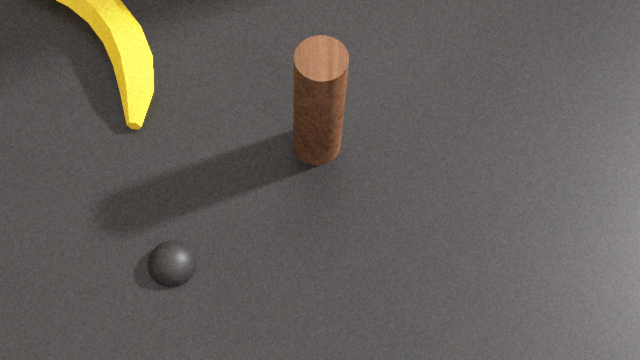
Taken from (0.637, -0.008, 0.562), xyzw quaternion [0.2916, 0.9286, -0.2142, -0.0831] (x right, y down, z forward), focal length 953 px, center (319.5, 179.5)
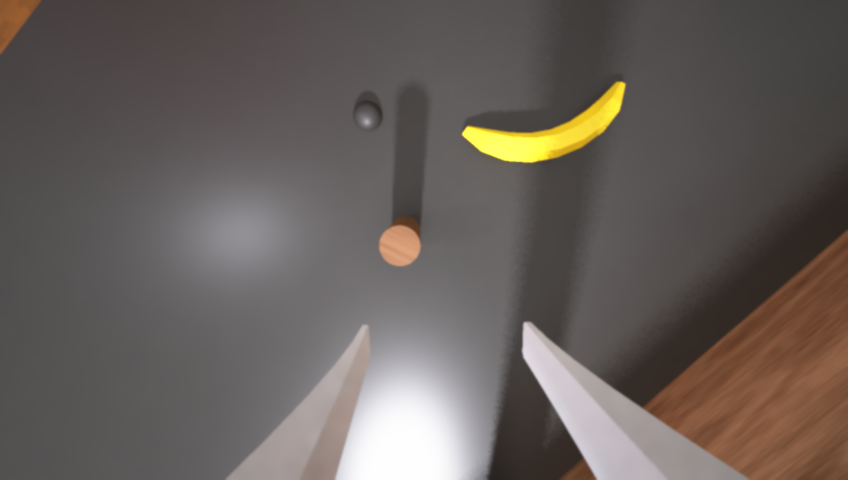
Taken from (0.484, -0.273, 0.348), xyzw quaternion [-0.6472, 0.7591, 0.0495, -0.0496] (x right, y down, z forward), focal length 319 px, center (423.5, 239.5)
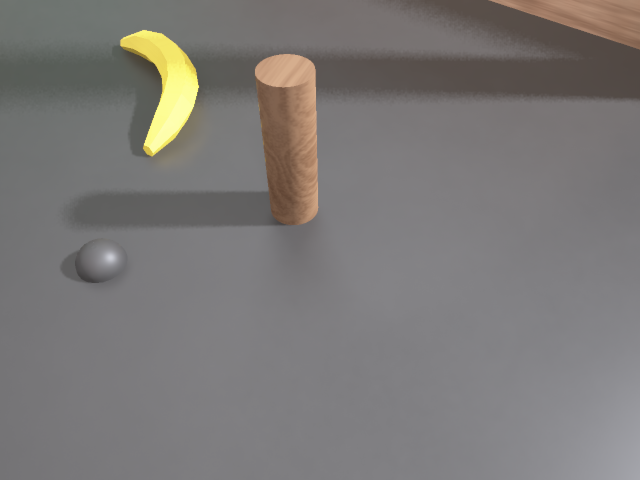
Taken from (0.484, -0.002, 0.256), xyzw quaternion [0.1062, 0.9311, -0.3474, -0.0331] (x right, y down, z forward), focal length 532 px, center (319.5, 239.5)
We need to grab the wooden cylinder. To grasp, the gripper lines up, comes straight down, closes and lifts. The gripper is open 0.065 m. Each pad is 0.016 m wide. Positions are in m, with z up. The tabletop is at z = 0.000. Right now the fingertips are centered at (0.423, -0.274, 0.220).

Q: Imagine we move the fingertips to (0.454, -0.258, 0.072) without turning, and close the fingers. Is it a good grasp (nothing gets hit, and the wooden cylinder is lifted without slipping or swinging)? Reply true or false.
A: true

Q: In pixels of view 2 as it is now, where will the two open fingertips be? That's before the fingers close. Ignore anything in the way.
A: (371, 233) and (446, 231)

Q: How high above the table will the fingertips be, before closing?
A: 0.072 m

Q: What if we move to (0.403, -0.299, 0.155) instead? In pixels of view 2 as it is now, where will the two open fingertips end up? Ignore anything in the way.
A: (430, 317) and (533, 315)

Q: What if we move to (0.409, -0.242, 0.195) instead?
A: (318, 352) and (446, 350)
